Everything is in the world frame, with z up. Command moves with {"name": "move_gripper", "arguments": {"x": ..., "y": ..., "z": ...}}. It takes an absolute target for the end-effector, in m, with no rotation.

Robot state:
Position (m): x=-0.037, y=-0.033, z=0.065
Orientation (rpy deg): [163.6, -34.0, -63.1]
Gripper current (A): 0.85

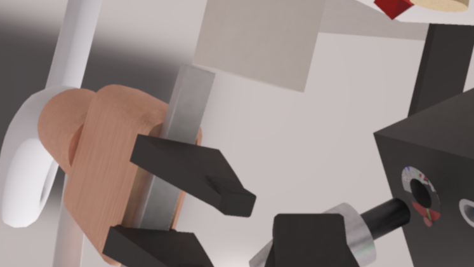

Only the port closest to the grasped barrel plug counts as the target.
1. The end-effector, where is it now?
x=-0.037, y=-0.033, z=0.065
